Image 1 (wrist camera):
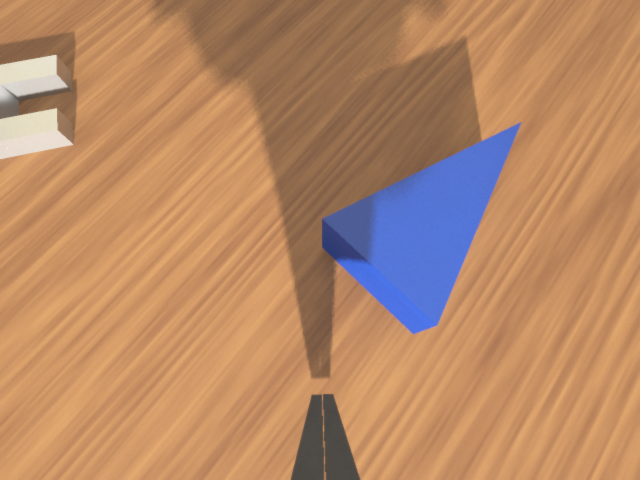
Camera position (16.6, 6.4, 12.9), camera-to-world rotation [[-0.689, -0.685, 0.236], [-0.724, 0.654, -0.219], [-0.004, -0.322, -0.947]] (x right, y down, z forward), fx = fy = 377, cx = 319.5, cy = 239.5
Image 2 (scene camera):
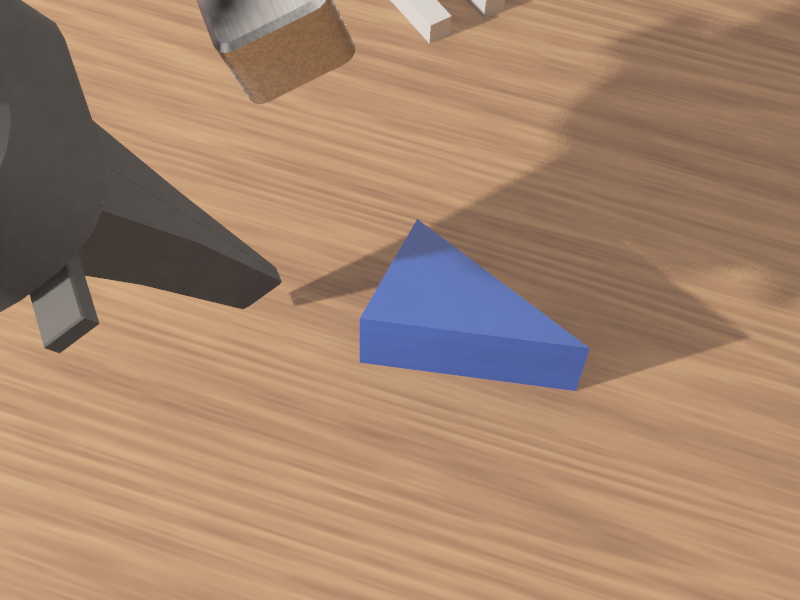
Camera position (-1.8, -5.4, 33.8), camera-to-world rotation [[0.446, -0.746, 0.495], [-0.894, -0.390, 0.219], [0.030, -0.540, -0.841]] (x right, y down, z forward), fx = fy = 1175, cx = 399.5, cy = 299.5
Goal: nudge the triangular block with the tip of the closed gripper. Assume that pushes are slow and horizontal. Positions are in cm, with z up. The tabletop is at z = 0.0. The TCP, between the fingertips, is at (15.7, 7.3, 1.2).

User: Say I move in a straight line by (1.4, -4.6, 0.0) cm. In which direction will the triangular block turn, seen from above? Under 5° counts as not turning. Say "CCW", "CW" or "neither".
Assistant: neither

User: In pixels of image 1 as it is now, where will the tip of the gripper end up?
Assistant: (396, 270)

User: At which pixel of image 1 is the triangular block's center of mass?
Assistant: (418, 231)
